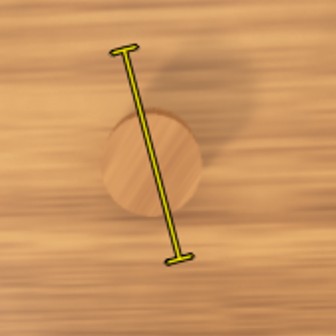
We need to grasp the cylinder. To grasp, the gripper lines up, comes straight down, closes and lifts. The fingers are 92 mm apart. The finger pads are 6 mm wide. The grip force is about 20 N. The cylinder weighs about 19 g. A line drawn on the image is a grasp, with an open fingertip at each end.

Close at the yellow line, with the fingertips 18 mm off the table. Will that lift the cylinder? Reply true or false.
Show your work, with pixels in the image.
Open fingertips: [124, 50] and [179, 259]
Way in: clear.
The fingers overlap it by 4 mm from their tips.
Width at the pads: 42 mm
Once gripped, the pads press on it head-on.
Weight: about 19 g
Center of mass: [151, 162], 1 mm horizontally from the middle of where it's gripped
The pads can hold that.
Answer: true
